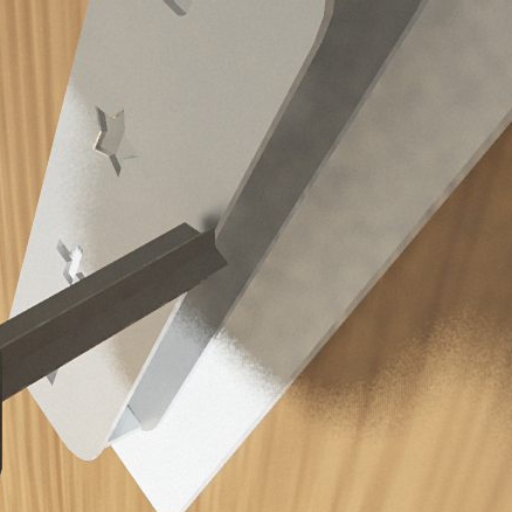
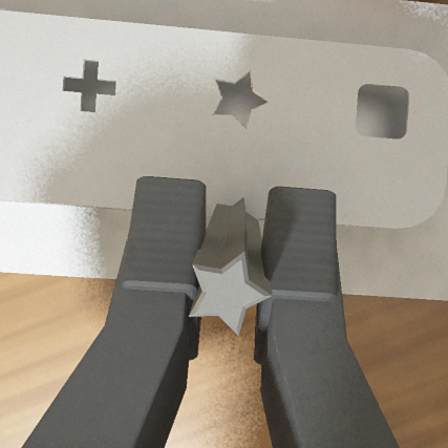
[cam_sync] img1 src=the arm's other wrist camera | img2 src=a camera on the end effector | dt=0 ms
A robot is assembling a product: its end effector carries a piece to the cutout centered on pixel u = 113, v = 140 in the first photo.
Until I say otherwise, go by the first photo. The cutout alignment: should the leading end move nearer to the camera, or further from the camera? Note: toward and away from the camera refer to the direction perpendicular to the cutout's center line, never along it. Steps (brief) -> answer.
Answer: Leading end at (204, 248), cutout at (113, 140)
Gap along the axis ≈ 0.6 mm
Pushed straight in, it lands at (208, 247)
Its miss has a component of 57.9 px nearer to the camera
Scale that way ≈ 3.65 px/mm
Offset = 57.9 / 3.65 = 15.9 mm
Answer: Further
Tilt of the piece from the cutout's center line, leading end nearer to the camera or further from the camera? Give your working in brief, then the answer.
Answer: If it were straight, the piece would be seen about 53° from end-on
It's seen about 50° from end-on
Its back end leans 53 - 50 = 3° nearer to the camera, so its leading end points further from the camera
Answer: Further
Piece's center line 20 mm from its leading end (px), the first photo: (111, 302)
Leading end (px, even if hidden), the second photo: (235, 218)
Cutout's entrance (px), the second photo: (238, 98)
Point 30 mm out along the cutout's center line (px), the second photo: (239, 71)
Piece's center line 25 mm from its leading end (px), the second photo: (233, 231)
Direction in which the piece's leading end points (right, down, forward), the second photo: [-0.08, -0.14, 0.99]
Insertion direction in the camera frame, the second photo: [-0.09, -0.02, 1.00]
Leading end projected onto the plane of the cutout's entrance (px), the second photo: (235, 218)
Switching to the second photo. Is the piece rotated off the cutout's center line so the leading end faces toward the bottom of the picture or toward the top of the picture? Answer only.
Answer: Up
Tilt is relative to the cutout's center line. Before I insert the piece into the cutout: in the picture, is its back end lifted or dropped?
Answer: Dropped
